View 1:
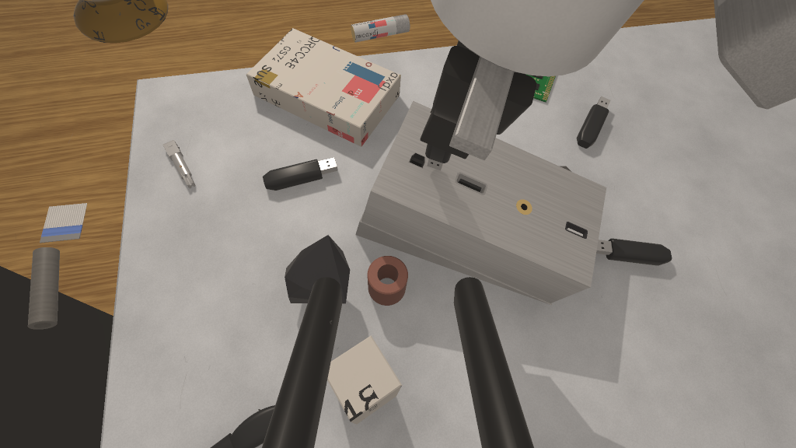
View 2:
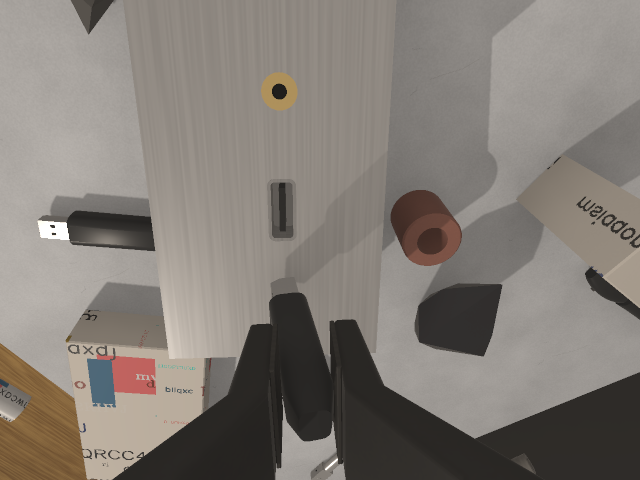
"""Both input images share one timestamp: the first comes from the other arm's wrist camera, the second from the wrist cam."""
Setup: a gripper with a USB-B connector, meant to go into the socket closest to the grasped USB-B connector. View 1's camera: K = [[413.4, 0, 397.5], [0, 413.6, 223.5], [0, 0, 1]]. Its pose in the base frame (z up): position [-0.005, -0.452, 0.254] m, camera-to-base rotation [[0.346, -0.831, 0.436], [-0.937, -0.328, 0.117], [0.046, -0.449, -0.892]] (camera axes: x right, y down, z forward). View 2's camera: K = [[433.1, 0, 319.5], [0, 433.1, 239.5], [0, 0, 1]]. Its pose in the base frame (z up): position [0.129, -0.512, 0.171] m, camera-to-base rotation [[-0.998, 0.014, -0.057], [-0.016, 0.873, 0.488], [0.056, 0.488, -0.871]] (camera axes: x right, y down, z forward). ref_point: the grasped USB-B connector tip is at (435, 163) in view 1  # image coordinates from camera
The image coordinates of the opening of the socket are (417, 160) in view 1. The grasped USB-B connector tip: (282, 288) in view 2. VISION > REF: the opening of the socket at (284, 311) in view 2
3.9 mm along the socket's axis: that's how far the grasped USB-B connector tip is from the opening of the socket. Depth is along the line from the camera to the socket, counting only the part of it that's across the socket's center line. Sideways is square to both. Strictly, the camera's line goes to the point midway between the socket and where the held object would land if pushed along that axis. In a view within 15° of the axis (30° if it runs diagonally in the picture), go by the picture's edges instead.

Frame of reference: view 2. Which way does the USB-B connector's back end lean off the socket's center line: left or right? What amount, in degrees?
9° right
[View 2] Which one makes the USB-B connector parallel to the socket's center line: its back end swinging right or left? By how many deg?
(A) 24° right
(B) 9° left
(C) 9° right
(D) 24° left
B
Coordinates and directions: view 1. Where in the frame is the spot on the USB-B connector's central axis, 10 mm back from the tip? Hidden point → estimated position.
(438, 154)
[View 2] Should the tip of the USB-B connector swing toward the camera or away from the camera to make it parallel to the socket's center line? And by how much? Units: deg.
7° away
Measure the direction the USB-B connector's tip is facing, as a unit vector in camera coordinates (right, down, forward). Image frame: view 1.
[-0.03, 0.31, 0.95]
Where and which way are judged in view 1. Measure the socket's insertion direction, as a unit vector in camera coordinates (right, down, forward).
[-0.20, 0.39, 0.90]
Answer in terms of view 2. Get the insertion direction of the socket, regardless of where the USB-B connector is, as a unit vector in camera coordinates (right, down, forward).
[-0.06, -0.33, 0.94]
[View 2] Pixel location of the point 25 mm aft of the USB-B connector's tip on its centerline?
(295, 341)
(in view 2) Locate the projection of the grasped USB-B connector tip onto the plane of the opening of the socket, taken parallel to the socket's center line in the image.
(283, 283)
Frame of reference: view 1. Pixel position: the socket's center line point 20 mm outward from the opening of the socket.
(427, 140)
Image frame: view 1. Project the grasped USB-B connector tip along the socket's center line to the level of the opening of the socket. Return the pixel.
(433, 166)
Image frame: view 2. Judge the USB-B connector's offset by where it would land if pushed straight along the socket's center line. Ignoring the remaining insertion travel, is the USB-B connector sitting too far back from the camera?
No.
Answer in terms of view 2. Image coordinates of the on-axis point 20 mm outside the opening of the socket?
(283, 345)
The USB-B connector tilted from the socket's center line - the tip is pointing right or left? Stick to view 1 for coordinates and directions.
Right
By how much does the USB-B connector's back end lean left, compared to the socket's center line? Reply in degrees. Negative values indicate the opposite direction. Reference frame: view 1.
7
